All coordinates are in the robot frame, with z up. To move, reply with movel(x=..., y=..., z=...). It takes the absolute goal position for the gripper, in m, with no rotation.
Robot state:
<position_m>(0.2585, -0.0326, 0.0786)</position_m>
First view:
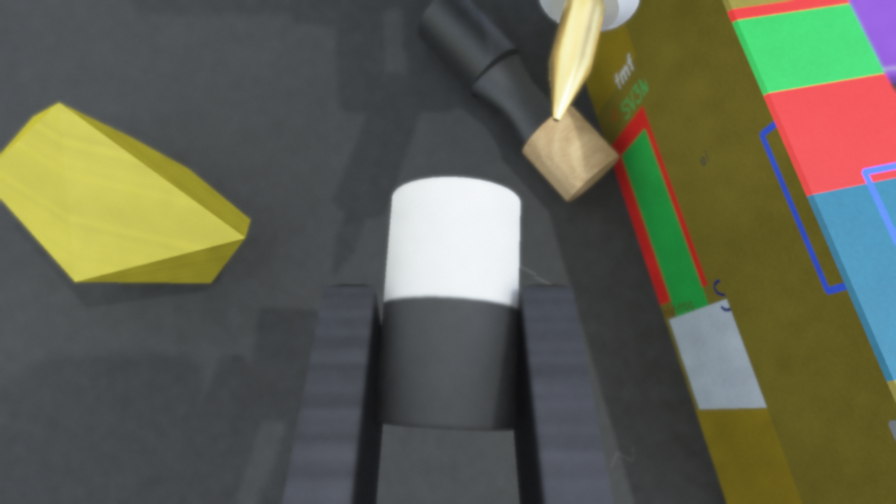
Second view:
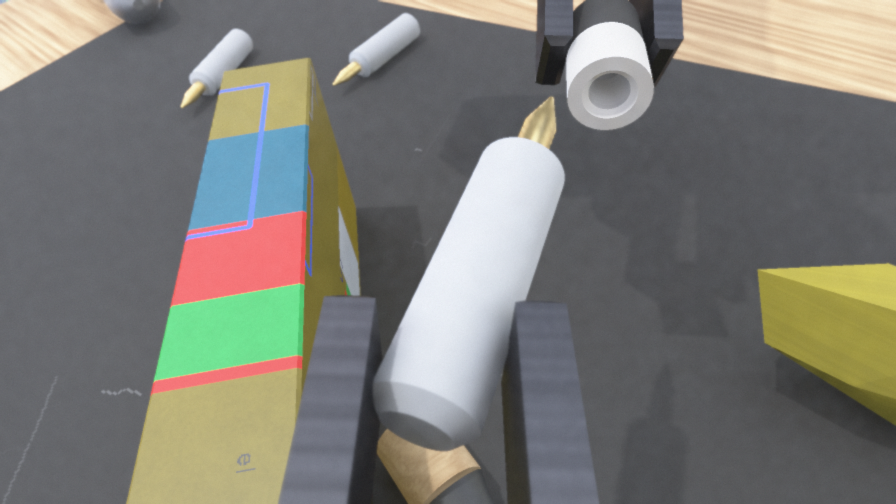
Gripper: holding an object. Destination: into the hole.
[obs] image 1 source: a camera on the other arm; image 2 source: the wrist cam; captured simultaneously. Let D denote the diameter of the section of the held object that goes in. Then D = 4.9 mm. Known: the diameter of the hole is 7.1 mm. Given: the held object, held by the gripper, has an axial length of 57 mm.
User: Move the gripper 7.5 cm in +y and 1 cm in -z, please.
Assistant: movel(x=0.2585, y=0.0424, z=0.0686)
